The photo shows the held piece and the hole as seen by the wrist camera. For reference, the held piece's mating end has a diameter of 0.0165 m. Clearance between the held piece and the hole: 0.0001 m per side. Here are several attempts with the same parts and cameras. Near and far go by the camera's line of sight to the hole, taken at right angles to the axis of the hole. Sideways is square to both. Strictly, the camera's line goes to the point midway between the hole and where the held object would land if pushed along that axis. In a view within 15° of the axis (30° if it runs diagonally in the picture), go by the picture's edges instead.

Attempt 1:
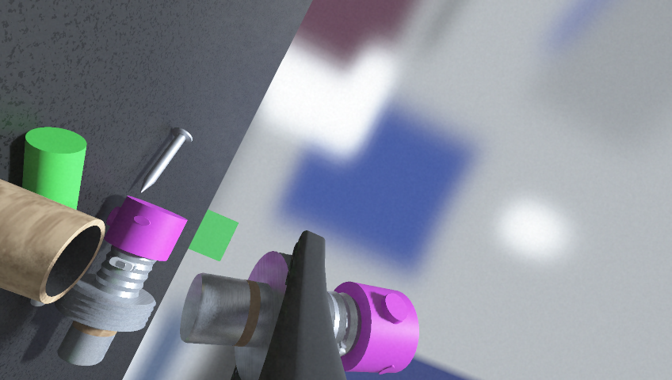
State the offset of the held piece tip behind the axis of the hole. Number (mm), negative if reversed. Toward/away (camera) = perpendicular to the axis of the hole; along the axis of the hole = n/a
4.8
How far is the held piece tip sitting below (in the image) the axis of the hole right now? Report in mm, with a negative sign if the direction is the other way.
0.4
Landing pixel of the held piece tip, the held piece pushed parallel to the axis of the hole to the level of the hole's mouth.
(82, 264)
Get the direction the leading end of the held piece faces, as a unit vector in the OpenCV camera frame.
[-0.82, -0.29, -0.50]

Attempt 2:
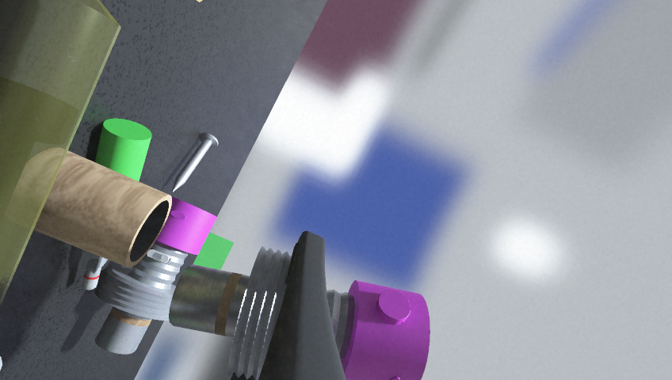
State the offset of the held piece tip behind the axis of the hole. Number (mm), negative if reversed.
11.5
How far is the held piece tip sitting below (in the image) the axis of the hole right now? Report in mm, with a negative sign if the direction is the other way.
11.5
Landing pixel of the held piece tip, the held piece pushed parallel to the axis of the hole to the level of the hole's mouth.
(136, 276)
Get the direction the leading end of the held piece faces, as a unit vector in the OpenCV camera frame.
[-0.97, -0.22, -0.07]

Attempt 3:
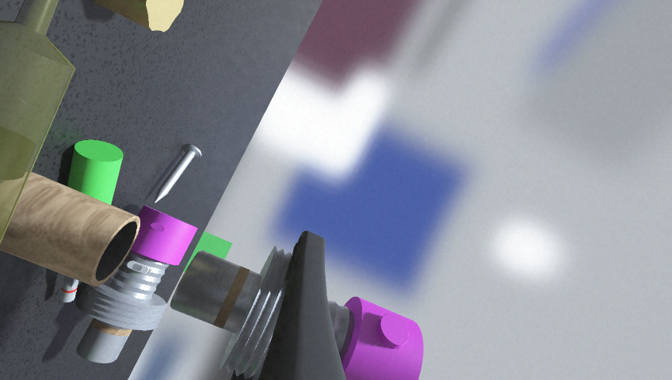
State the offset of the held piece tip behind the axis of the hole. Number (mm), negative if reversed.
0.0
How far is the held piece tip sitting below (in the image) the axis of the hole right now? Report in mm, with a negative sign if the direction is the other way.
0.0
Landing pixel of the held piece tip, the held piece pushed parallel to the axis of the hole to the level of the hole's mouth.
(117, 250)
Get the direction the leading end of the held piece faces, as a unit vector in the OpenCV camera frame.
[-0.89, -0.42, -0.15]

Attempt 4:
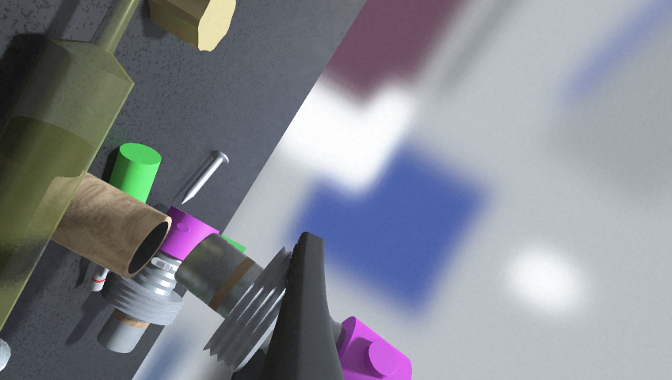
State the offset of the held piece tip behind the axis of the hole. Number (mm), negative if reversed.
-3.3
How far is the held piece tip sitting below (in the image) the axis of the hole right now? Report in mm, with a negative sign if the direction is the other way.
-3.9
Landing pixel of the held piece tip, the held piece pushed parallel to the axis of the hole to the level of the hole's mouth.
(155, 233)
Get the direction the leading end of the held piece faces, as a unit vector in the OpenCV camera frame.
[-0.79, -0.61, 0.01]

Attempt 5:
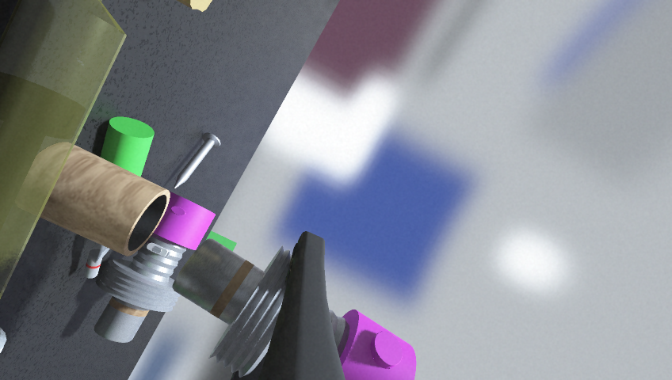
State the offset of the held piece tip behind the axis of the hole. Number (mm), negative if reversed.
2.3
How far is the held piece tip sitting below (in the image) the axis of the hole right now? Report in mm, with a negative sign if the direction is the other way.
4.7
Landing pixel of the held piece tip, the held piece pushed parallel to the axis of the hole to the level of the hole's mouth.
(140, 239)
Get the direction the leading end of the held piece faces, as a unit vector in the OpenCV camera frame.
[-0.83, -0.55, -0.07]

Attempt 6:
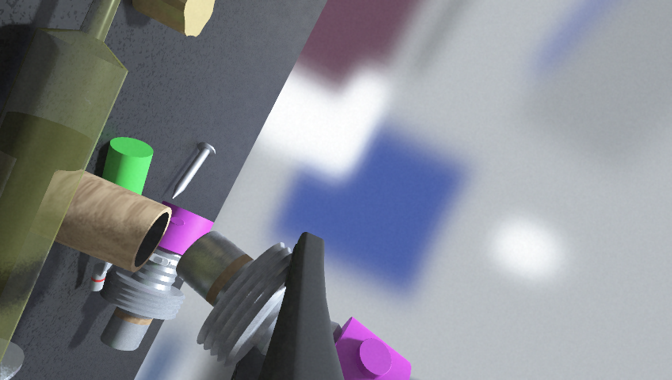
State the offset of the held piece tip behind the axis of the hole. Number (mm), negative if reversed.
1.9
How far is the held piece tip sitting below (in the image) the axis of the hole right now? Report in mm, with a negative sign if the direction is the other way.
-1.4
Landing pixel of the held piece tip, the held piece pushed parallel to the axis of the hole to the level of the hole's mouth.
(156, 235)
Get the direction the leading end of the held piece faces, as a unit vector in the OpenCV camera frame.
[-0.80, -0.58, 0.17]

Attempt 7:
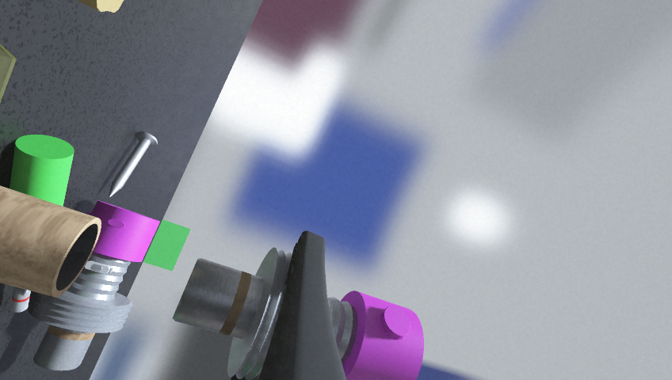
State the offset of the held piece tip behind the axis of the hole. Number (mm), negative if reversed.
-0.1
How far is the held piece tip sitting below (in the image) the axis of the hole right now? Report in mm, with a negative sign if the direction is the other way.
-0.1
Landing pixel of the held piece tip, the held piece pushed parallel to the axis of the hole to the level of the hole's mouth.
(78, 255)
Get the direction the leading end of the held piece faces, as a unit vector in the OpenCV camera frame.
[-0.89, -0.37, -0.27]

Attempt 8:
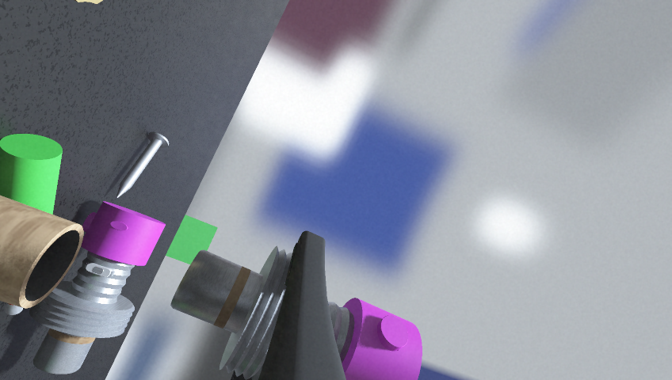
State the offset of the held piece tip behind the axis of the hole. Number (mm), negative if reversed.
7.7
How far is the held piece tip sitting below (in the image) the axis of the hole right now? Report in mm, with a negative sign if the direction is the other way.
-7.1
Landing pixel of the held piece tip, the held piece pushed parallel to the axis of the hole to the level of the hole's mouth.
(83, 240)
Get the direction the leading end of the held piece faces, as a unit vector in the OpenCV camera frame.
[-0.88, -0.44, -0.17]
